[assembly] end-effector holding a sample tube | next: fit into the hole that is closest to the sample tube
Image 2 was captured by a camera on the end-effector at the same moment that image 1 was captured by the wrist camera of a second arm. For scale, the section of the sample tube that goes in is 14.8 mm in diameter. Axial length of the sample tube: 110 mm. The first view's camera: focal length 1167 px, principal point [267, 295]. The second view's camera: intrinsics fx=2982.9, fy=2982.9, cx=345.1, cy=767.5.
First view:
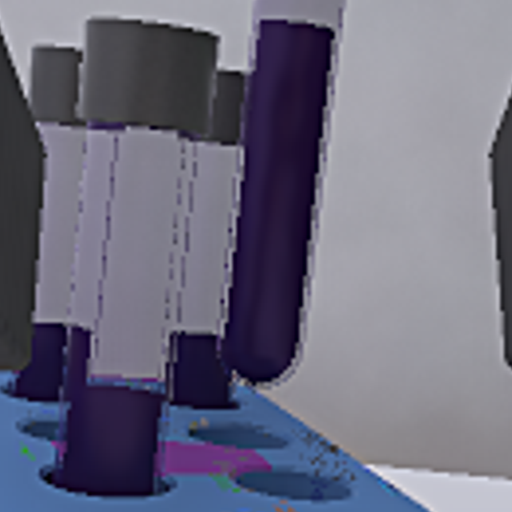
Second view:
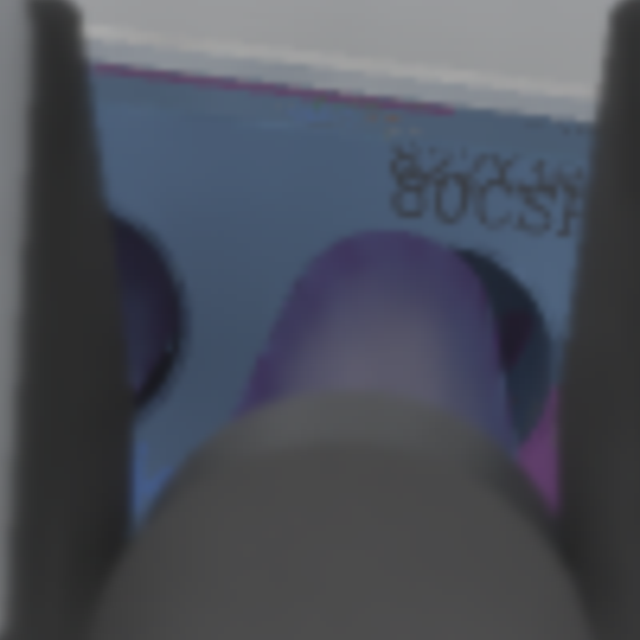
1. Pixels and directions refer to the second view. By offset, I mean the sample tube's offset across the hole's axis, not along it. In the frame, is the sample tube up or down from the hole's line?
It's up from the line in the frame.

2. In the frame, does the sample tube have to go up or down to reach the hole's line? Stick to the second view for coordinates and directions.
It has to go down in the frame.

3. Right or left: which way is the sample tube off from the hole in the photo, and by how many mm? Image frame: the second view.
Left, 3 mm
